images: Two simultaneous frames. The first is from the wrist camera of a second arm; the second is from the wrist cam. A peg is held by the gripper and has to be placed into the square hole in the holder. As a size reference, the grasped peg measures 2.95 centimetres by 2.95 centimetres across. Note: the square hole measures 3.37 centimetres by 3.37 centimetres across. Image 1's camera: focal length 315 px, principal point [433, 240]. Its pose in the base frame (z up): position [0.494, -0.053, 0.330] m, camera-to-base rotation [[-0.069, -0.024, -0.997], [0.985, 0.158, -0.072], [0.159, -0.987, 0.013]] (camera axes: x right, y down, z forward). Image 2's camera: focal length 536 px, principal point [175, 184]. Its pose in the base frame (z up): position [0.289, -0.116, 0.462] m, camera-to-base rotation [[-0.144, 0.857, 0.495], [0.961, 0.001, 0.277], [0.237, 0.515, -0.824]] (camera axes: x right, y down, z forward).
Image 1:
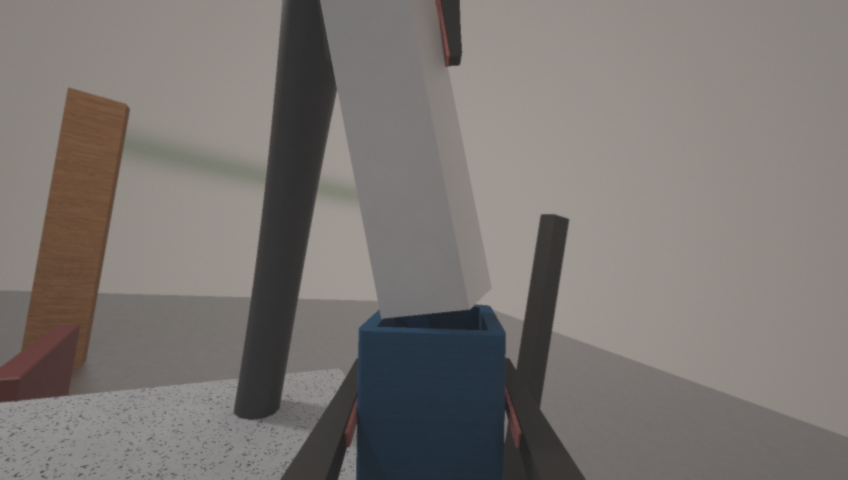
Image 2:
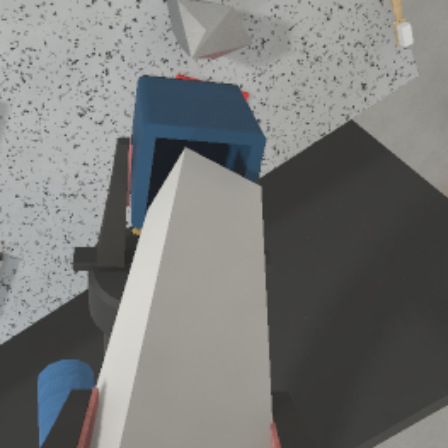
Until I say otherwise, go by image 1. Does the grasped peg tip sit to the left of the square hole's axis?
no
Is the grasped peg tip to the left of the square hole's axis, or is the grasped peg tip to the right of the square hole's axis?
right
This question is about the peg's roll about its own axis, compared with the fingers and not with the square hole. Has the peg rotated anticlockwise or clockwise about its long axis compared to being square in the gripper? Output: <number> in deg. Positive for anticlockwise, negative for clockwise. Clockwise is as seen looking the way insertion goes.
-27
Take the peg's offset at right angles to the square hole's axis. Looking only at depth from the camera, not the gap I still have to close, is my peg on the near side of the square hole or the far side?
It's on the near side.
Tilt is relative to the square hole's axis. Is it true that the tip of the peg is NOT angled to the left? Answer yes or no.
yes
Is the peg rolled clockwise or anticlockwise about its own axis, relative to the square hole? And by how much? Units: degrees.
clockwise, 19 degrees
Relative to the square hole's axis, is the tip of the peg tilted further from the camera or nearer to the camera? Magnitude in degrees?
nearer, 1 degree
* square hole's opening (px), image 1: [435, 315]
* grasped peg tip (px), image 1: [440, 302]
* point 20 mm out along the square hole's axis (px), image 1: [435, 258]
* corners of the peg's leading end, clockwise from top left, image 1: [381, 318], [420, 297], [491, 288], [469, 309]
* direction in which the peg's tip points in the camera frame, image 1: [0.19, 0.98, -0.02]
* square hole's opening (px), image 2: [196, 183]
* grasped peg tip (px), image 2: [202, 198]
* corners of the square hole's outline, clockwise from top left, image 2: [155, 137], [252, 145], [233, 224], [144, 218]
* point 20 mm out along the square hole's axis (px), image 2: [204, 215]
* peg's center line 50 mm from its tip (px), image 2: [190, 294]
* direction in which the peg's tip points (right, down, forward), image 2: [0.11, -0.50, 0.86]
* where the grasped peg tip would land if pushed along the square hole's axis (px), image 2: [200, 190]
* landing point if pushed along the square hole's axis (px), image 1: [440, 317]
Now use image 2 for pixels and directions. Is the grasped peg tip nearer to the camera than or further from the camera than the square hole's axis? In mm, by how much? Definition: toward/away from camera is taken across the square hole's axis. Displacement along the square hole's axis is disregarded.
further, 4 mm
